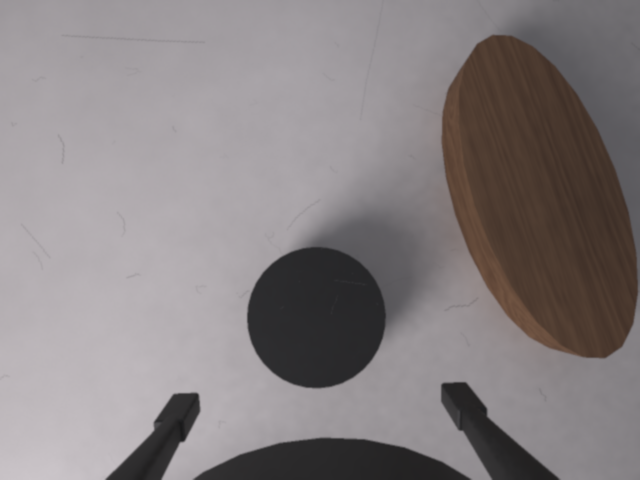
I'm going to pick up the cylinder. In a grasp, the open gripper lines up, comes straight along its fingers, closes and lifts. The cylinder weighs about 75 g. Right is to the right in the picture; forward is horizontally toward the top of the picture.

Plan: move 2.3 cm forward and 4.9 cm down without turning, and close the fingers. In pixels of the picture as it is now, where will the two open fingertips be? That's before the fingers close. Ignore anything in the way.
(233, 321) and (403, 314)

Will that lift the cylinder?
Yes.
